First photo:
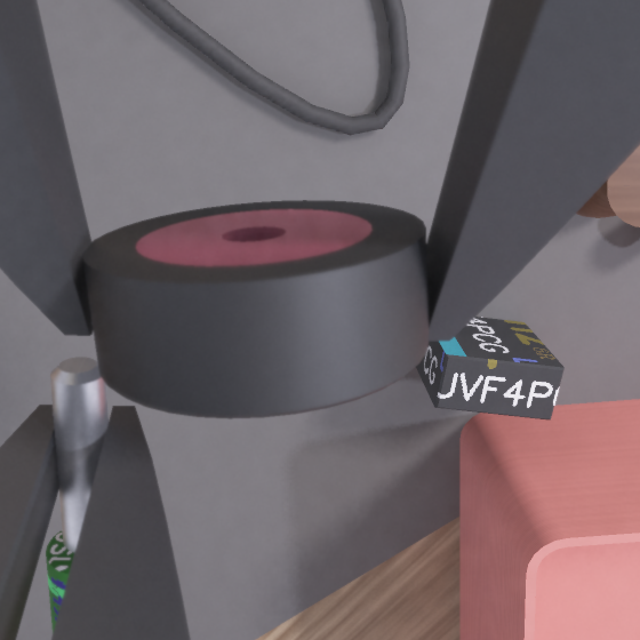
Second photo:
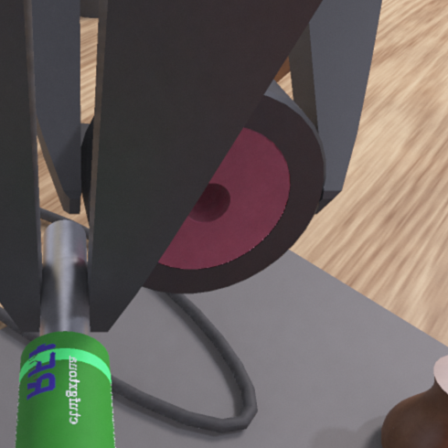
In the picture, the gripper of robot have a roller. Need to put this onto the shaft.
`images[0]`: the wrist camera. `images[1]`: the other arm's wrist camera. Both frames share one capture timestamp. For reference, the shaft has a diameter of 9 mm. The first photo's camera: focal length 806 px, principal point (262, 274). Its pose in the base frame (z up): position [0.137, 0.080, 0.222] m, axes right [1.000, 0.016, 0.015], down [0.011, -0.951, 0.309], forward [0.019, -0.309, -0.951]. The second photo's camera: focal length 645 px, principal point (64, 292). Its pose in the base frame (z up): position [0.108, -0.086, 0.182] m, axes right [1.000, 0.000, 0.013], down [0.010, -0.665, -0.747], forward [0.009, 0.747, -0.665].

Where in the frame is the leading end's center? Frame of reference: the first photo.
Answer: (263, 347)
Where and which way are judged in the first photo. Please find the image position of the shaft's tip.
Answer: (77, 364)
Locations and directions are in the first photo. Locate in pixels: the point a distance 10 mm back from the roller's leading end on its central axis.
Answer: (258, 287)
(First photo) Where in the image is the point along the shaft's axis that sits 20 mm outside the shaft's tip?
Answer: (70, 249)
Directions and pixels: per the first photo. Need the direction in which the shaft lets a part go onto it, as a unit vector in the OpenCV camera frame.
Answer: [-0.02, 0.94, 0.33]
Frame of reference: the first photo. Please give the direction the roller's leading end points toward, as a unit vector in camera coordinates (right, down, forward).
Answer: [0.08, 0.96, 0.27]
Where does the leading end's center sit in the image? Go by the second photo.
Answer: (207, 203)
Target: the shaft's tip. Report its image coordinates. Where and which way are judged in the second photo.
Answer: (64, 233)
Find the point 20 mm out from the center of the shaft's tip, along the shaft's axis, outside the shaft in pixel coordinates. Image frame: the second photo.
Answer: (64, 181)
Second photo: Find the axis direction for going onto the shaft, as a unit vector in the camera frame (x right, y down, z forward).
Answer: [0.00, 0.68, -0.73]
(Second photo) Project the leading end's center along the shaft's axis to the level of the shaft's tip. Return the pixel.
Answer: (211, 218)
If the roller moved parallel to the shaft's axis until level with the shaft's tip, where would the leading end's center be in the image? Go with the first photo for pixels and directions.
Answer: (262, 378)
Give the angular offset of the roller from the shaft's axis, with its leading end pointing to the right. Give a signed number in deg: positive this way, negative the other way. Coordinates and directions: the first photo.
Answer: 5
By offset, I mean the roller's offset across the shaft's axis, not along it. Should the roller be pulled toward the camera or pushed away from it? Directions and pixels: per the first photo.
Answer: pushed
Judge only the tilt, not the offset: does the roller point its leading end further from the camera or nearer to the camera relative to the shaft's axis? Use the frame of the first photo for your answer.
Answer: nearer
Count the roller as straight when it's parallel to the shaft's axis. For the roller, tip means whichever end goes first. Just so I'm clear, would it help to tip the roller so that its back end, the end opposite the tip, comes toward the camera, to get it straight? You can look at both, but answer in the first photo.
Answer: Yes
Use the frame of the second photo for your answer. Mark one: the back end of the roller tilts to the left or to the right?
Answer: left
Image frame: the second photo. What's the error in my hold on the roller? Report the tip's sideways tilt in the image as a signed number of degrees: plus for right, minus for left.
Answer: 6°
